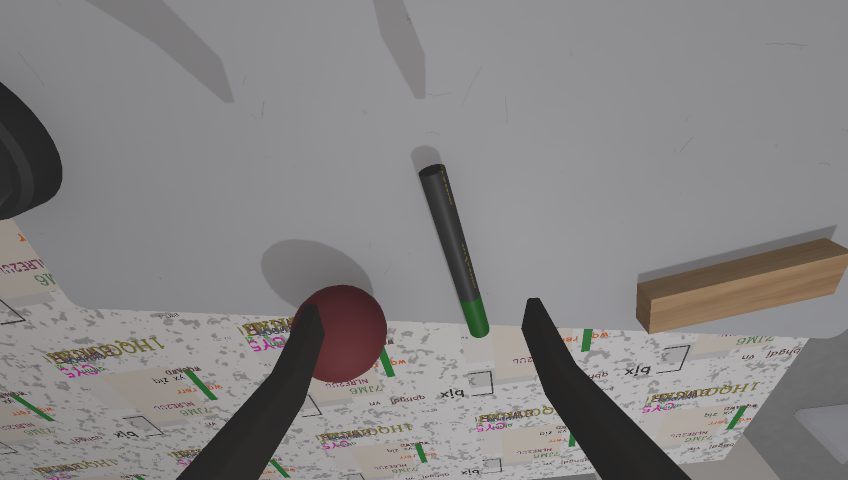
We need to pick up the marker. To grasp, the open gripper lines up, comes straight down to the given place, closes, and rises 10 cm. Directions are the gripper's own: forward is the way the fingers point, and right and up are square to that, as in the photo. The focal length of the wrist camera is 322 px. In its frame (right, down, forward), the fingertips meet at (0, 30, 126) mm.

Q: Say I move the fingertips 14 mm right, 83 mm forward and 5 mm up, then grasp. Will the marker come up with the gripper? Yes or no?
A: No

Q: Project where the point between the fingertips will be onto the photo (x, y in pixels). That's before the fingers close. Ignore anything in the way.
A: (444, 208)
